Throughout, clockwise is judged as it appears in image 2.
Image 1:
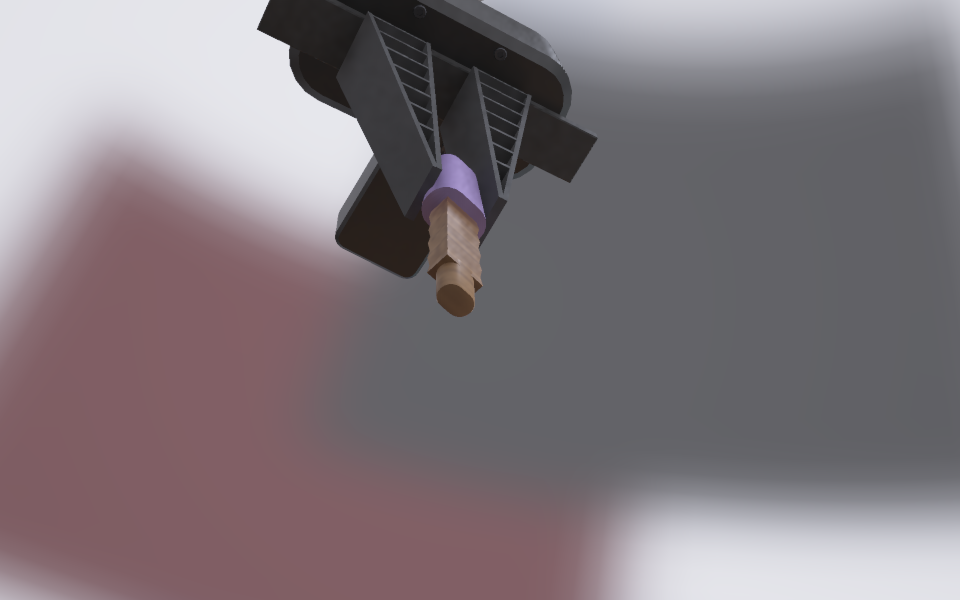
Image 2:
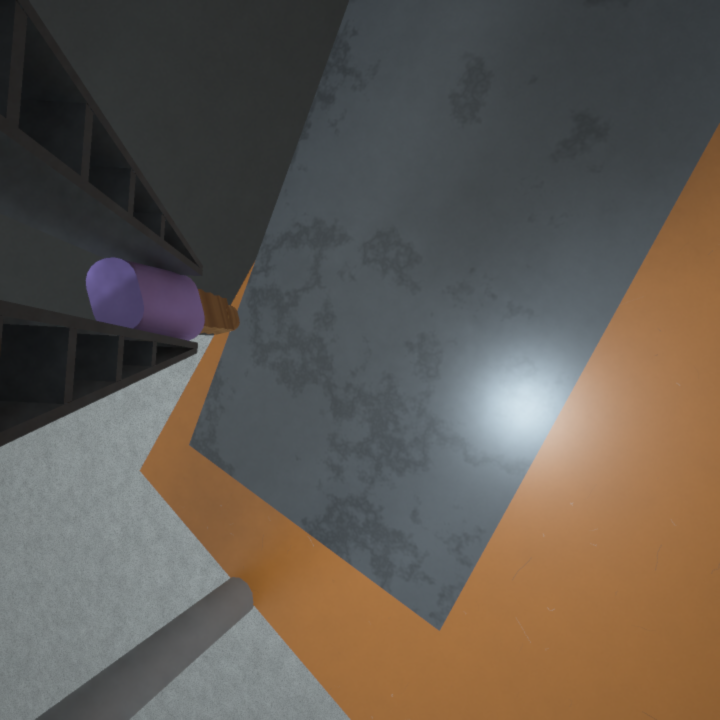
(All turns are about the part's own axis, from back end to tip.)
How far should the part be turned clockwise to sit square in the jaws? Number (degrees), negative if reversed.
16.6
